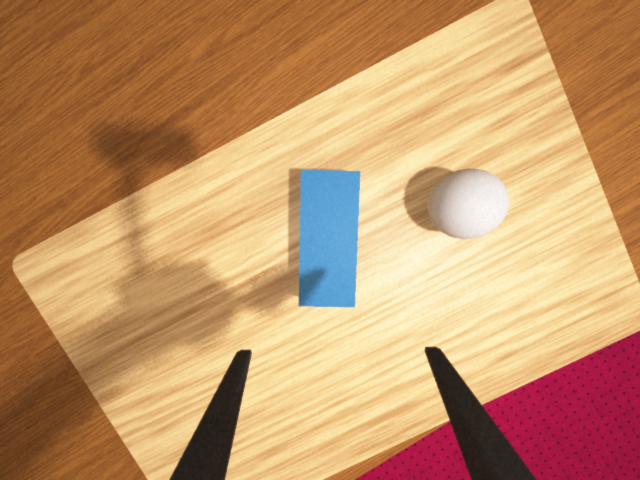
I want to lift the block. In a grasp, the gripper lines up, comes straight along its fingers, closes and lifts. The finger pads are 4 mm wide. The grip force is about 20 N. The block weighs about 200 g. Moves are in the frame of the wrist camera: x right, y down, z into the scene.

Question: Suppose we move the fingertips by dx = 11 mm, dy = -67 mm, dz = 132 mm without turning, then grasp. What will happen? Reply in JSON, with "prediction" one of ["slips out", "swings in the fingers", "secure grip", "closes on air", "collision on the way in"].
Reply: {"prediction": "secure grip"}
